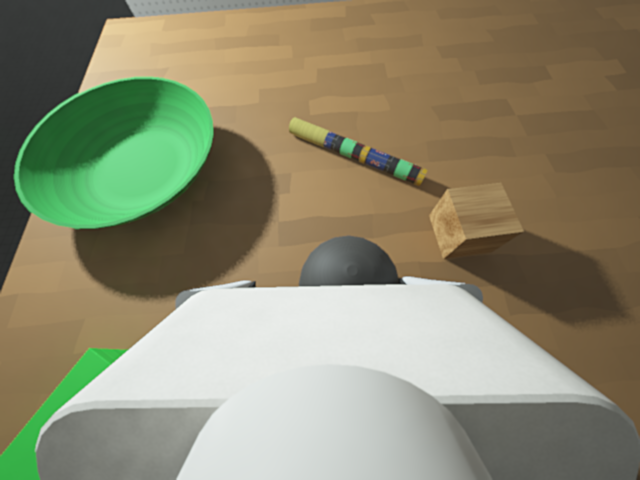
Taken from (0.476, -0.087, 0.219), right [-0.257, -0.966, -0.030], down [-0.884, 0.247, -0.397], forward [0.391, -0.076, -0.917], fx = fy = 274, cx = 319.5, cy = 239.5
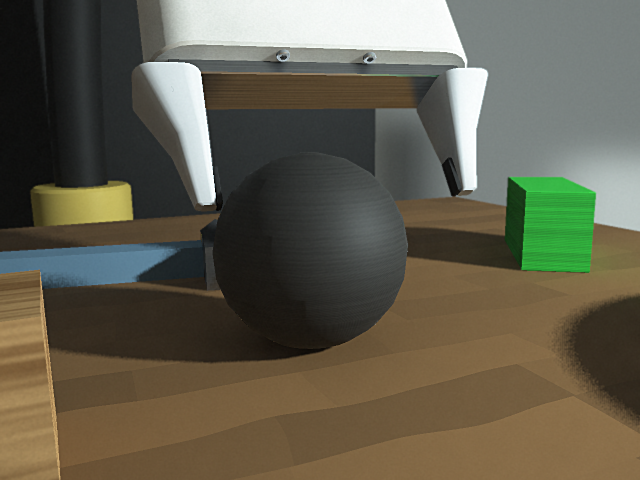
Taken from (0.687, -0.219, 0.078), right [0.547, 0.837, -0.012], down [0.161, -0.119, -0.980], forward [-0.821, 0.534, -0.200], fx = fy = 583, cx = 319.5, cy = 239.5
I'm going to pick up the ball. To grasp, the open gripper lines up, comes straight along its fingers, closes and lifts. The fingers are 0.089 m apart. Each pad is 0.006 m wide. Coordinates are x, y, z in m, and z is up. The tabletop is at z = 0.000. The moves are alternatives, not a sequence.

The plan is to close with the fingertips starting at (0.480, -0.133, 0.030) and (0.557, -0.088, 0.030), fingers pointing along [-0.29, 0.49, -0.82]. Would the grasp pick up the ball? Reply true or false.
true

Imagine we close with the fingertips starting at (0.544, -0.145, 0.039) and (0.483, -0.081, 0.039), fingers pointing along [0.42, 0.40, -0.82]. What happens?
It's held firmly, and lifts cleanly.

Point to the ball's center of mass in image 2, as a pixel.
(310, 250)

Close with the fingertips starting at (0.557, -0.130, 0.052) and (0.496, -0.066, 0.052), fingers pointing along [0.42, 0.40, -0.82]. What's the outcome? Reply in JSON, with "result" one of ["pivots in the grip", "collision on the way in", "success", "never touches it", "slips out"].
{"result": "slips out"}

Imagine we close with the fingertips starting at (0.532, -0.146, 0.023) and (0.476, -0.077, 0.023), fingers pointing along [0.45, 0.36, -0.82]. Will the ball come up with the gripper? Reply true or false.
true
